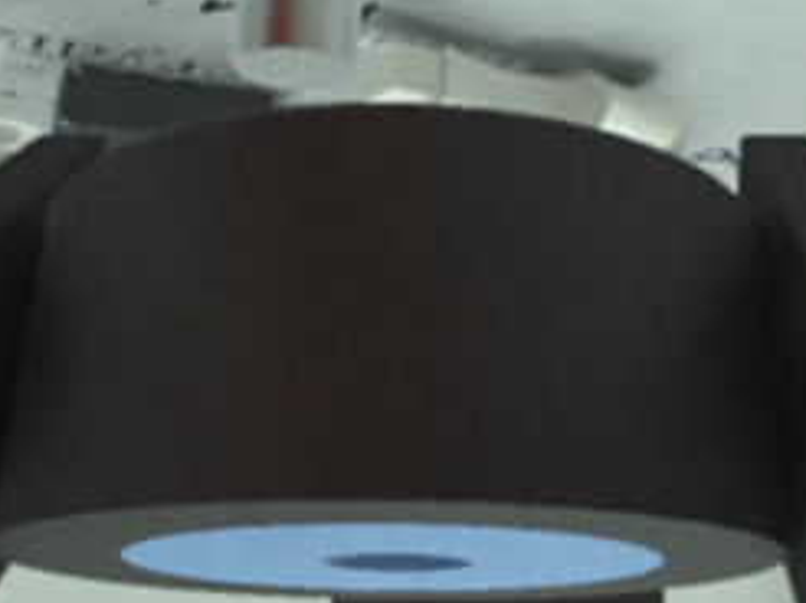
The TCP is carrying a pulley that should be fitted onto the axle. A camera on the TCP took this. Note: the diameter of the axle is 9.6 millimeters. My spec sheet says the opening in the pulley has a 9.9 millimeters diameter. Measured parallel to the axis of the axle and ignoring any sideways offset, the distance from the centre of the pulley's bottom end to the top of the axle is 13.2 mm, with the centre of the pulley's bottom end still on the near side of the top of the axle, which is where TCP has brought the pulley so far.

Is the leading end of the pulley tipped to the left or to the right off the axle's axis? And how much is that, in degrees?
0.6° right

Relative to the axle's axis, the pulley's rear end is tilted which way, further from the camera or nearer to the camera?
nearer

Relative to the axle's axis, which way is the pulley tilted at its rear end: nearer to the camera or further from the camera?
nearer
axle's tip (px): (293, 69)
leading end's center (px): (412, 243)
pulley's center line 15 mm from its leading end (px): (402, 453)
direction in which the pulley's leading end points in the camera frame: [0.00, -0.87, 0.49]
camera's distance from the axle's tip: 10.4 cm
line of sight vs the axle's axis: 70.8°
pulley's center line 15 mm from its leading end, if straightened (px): (403, 456)
